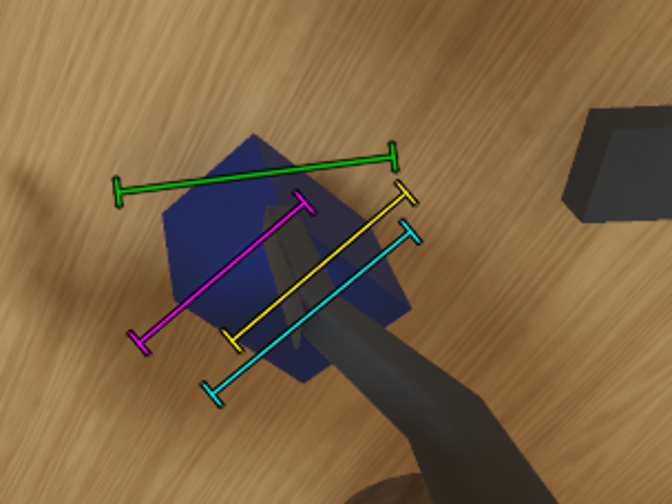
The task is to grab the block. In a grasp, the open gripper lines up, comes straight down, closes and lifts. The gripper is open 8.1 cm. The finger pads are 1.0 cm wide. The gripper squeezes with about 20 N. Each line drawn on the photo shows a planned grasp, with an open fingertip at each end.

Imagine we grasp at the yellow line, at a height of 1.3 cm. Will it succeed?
Yes.
